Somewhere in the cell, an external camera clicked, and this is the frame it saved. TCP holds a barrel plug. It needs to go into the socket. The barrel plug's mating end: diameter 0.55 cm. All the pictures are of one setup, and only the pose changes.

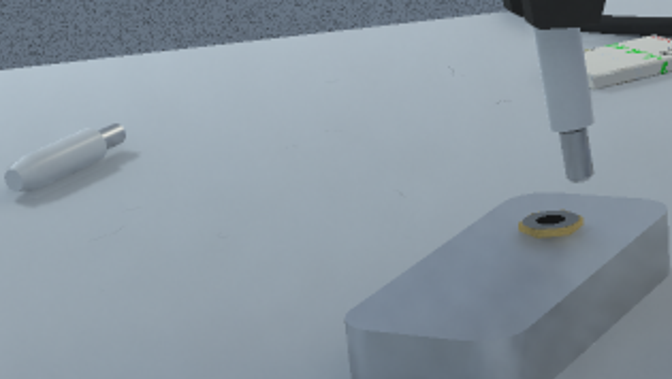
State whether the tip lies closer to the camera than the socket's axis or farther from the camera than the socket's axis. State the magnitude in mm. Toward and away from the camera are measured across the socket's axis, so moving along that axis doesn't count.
Farther, 1 mm
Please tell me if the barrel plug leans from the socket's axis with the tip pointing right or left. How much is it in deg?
Right, 6°
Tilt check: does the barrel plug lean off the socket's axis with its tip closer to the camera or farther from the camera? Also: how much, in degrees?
Closer, 1°
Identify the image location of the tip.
(580, 179)
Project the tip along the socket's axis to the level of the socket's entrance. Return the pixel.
(582, 215)
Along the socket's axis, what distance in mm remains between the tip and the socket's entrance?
7 mm

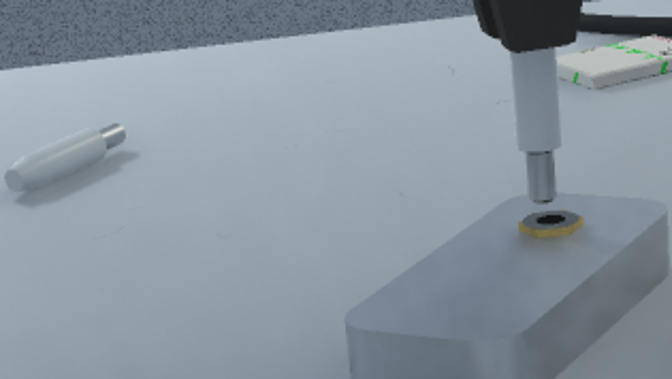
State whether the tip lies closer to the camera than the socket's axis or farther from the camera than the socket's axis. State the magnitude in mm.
Farther, 2 mm
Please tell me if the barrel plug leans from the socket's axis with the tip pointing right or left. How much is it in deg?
0°
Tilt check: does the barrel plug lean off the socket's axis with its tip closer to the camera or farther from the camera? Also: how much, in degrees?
Closer, 1°
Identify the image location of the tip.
(542, 200)
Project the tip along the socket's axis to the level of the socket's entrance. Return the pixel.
(544, 217)
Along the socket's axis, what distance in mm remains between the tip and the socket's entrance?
4 mm

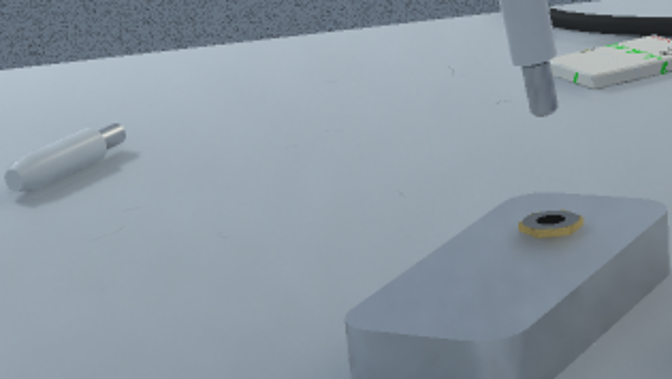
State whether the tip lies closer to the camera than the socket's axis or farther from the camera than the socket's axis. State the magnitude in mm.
Closer, 2 mm
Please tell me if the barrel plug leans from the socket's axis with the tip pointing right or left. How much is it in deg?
Right, 7°
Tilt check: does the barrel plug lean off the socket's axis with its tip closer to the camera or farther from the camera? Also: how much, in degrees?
Farther, 2°
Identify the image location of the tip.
(545, 113)
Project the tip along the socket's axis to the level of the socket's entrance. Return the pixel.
(551, 222)
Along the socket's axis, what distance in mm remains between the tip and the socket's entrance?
22 mm

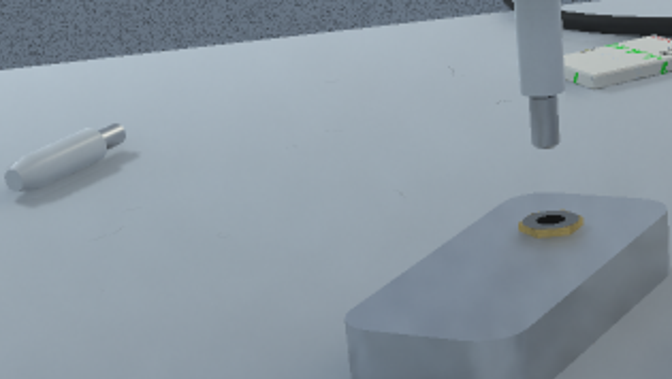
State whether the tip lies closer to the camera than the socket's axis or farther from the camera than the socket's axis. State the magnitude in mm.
0 mm
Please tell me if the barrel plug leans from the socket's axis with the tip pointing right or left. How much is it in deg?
0°
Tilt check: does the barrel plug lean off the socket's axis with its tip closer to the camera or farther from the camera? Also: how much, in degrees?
0°
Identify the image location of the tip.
(546, 146)
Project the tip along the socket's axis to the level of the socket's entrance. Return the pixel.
(550, 219)
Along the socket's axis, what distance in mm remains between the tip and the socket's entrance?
15 mm

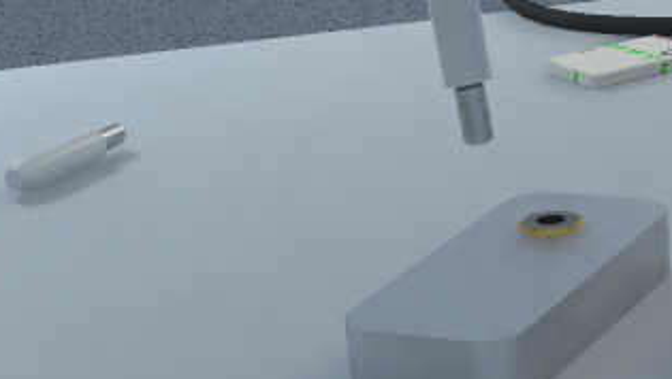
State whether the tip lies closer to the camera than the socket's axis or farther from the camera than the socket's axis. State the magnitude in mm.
Closer, 30 mm
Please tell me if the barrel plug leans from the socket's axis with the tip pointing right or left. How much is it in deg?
Right, 6°
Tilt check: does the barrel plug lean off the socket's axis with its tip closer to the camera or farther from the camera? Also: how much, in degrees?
Closer, 8°
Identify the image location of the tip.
(479, 143)
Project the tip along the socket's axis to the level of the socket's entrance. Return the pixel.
(489, 275)
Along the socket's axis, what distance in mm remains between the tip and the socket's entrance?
25 mm

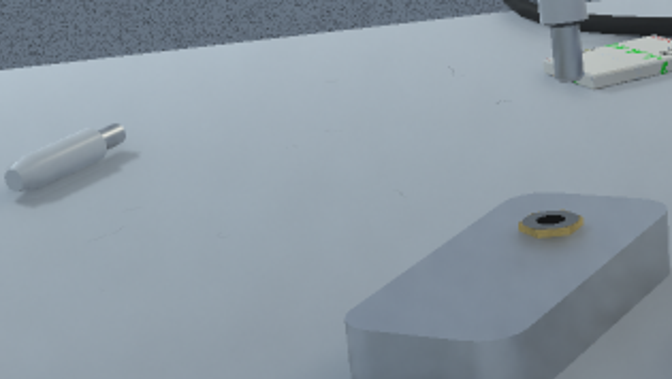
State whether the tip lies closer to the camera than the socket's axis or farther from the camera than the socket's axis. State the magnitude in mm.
Closer, 8 mm
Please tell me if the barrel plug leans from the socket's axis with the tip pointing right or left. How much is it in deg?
Right, 3°
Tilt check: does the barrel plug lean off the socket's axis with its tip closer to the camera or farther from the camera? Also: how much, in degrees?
Closer, 10°
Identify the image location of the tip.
(570, 81)
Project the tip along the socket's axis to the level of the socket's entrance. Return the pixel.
(578, 230)
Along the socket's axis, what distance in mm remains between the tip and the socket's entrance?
29 mm

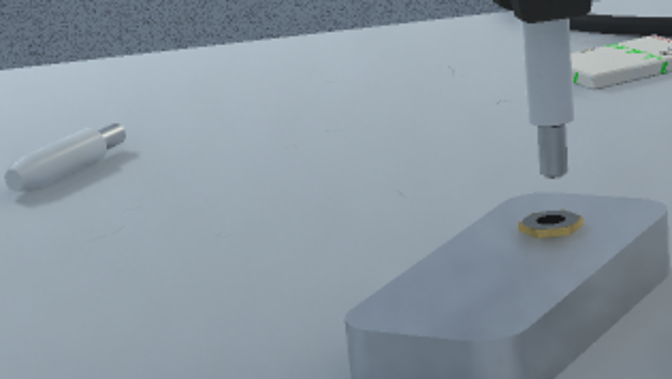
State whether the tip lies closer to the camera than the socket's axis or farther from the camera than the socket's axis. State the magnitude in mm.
Closer, 4 mm
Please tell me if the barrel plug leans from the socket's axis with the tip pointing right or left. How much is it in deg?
0°
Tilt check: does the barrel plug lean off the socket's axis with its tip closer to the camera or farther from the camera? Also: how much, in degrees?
0°
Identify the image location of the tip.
(554, 175)
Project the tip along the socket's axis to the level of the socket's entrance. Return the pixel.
(557, 225)
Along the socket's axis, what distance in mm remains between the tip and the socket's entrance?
10 mm

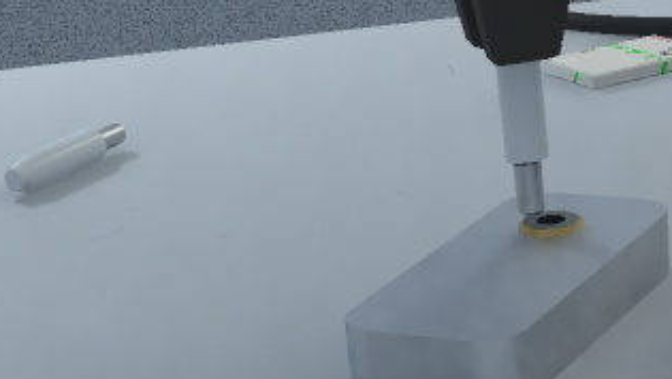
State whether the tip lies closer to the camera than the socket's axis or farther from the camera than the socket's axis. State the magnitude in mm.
Closer, 1 mm
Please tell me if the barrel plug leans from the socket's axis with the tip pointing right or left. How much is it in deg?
Right, 2°
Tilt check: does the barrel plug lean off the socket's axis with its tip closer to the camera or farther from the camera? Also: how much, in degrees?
Closer, 6°
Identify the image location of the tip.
(531, 213)
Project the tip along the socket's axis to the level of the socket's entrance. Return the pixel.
(532, 222)
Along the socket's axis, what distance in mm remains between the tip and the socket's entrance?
2 mm
